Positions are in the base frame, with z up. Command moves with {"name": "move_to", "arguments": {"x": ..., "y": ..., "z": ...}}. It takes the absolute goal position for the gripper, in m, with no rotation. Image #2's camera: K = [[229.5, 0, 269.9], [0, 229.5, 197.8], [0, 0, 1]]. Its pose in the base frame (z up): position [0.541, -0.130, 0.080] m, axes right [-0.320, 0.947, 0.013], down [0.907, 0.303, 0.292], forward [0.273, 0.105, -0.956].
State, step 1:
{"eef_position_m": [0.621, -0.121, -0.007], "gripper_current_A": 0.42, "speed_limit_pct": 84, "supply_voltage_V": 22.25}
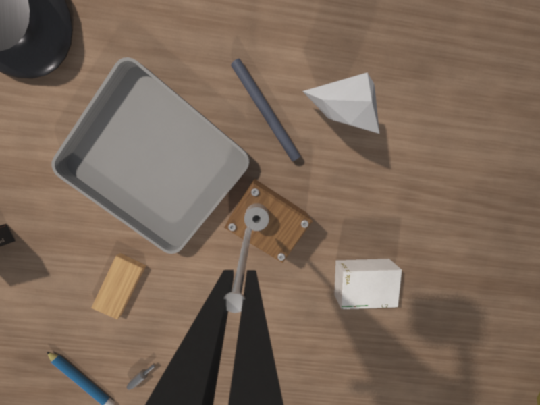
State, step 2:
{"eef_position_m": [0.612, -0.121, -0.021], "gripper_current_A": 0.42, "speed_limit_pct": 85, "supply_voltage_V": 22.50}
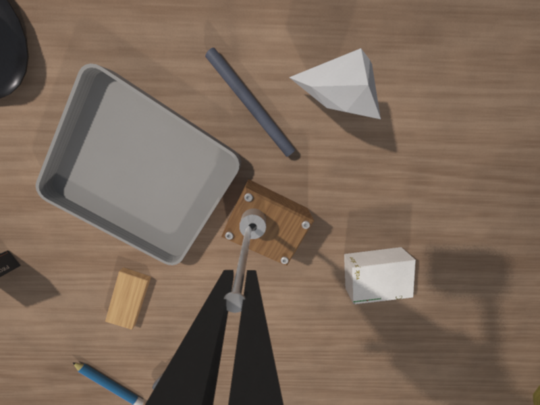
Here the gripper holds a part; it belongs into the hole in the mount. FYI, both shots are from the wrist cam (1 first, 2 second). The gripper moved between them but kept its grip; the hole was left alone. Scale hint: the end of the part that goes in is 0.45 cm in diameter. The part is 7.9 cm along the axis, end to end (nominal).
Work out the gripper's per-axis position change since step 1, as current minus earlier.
[-0.009, 0.000, -0.014]
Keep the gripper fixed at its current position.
{"name": "move_to", "arguments": {"x": 0.612, "y": -0.121, "z": -0.021}}
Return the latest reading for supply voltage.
22.50 V
